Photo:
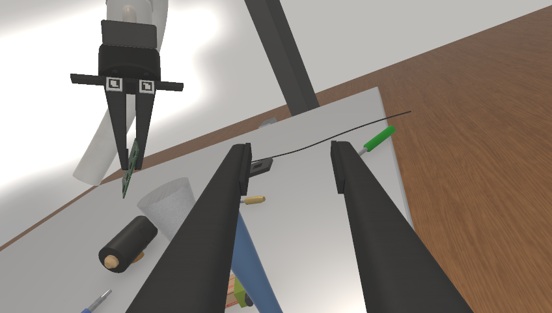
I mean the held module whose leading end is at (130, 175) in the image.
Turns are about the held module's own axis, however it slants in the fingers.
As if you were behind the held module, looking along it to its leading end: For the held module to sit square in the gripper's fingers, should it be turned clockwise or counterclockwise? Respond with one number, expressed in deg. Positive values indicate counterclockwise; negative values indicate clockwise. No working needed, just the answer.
-15.4

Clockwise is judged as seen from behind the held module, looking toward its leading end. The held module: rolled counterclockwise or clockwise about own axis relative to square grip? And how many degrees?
Counterclockwise, 15.4 degrees
